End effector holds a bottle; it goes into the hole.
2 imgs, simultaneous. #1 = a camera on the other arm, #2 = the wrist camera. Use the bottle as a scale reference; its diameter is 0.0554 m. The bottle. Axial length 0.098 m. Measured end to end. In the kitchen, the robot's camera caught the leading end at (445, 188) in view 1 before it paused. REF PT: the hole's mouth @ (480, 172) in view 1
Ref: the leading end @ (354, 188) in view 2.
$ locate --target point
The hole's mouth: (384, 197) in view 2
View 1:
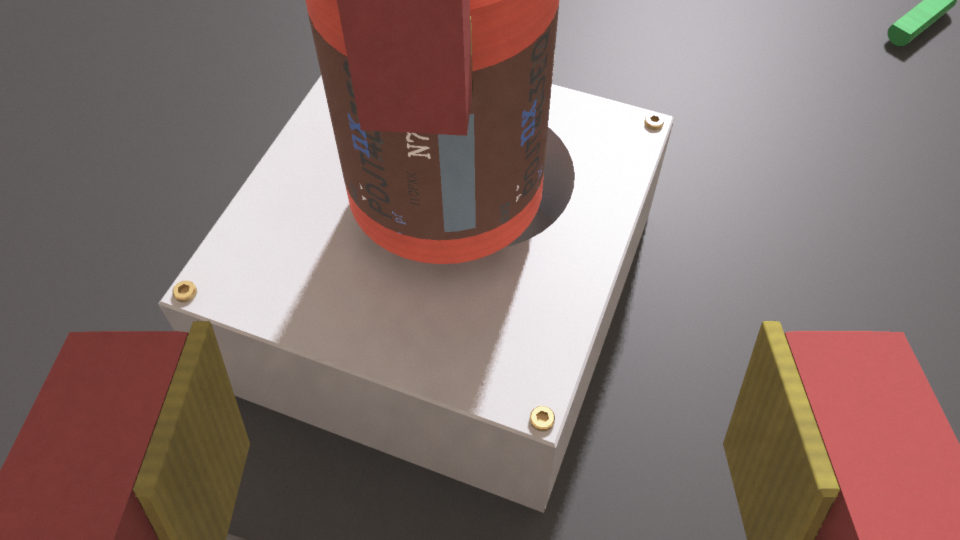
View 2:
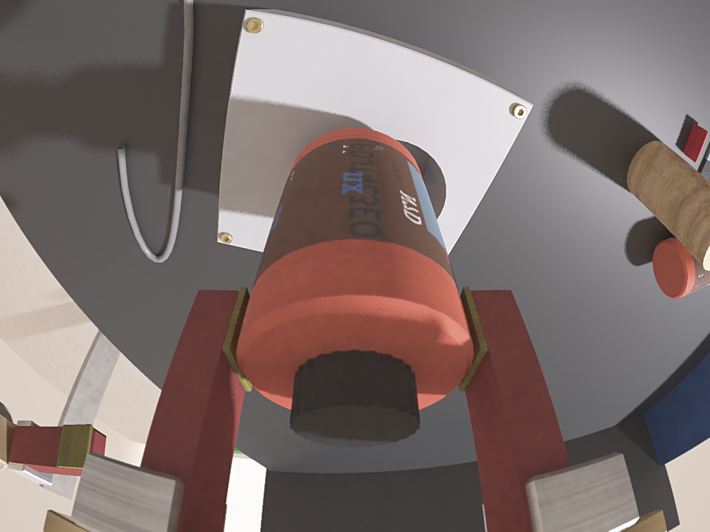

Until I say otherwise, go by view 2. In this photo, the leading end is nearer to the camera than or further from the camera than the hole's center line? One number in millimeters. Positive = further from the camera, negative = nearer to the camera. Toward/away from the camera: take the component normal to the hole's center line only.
-10.1

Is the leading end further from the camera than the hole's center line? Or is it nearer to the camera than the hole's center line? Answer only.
nearer

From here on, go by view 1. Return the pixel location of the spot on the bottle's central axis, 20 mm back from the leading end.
(442, 140)

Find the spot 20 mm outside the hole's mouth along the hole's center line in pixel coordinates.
(480, 126)

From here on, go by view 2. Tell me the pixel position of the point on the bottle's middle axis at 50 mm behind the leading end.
(354, 273)

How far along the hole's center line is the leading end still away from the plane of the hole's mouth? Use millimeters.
7.8 mm

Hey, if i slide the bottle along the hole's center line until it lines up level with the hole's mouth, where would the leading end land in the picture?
(354, 180)

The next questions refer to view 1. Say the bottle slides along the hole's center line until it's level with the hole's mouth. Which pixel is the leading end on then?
(446, 205)

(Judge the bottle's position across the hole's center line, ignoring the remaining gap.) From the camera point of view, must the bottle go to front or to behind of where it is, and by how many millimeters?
To behind, 12.0 mm

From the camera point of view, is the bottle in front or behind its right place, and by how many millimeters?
In front, 12.0 mm
